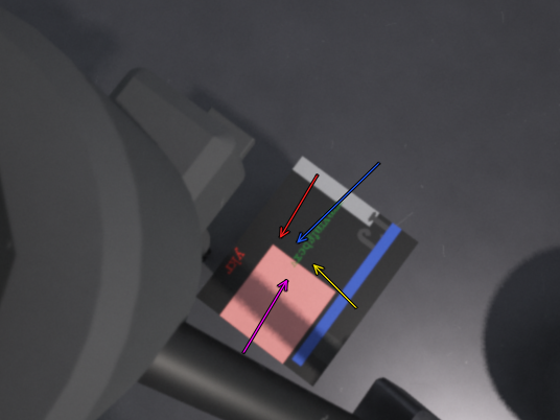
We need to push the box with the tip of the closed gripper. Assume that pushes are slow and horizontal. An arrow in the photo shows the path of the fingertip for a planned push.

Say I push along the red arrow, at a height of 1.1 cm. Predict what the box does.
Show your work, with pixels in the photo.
The push goes from (317, 175) to (280, 236).
In the photo, it goes mostly down.
The center of mass is at (299, 266). Projected to the push's height, it's at (295, 265).
The push's line passes left of the center of mass.
Pushing down, left of the center of mass, turns it counterclockwise.
Answer: It slides, and turns counterclockwise by about 20° (seen from above).
